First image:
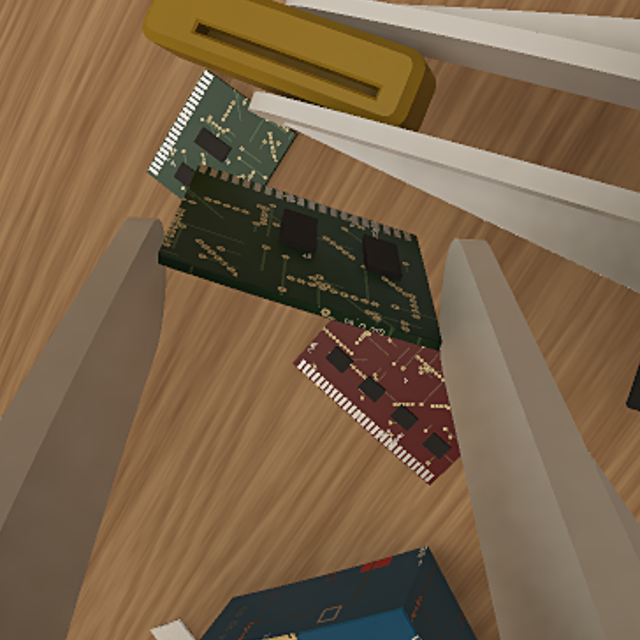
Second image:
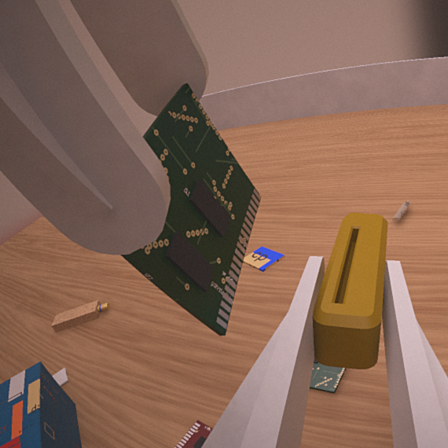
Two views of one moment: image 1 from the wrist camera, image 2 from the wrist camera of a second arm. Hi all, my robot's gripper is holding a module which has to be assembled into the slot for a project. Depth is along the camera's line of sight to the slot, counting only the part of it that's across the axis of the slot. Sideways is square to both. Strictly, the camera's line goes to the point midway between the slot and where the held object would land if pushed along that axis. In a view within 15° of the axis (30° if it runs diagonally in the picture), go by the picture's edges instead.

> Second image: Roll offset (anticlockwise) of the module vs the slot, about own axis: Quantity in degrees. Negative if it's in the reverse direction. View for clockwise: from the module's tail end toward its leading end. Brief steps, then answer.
Across its leading end, its midline runs from [223, 335] to [259, 198]
Matched to the slot, that would run from [223, 335] to [259, 198]
So it's rolled about 0°
So: 0
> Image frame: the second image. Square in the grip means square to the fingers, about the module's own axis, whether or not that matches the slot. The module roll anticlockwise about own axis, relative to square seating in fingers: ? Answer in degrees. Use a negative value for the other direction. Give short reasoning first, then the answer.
Across its leading end, its midline runs from [223, 335] to [259, 198]
Square in the fingers, that would run from [244, 331] to [242, 204]
So it's rolled about 15° clockwise
So: -15
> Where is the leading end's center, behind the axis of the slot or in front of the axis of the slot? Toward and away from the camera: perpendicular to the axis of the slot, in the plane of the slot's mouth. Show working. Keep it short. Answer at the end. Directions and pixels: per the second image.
The second image: leading end at [241, 258], slot at [348, 258]
The first image: leading end at [307, 203], slot at [281, 57]
Let g be the gap along the axis, d the offset away from the second image's camera, and s the offset to the right in the second image
s ≈ -28.2 mm
In the second image it looks -1.3 mm out along the axis: 0.86 g + 0.51 d + 0.08 s = -1.3
In the first image it looks -19.5 mm out along the axis: 0.42 g + 0.78 d + 0.47 s = -19.5
Solving: g = 8.6 mm, d = -12.6 mm
So: In front
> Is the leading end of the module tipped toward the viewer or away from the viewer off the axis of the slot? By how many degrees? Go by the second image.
Away, 20 degrees
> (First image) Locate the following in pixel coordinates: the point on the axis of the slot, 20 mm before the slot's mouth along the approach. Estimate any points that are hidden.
[244, 28]
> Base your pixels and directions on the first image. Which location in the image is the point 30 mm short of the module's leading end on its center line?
[302, 278]
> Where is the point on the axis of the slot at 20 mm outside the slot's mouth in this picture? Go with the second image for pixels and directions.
[351, 192]
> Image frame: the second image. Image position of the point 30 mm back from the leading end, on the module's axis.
[166, 169]
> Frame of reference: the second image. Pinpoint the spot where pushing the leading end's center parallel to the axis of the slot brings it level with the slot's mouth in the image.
[245, 287]
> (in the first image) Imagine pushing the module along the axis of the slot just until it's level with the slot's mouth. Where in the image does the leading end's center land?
[321, 208]
